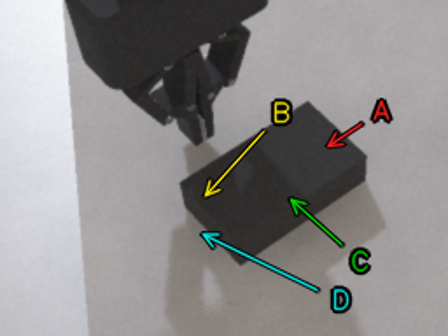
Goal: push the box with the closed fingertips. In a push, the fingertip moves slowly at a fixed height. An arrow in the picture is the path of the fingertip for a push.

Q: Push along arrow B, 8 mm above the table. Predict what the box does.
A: It slides, and turns counterclockwise by about 10° (seen from above).
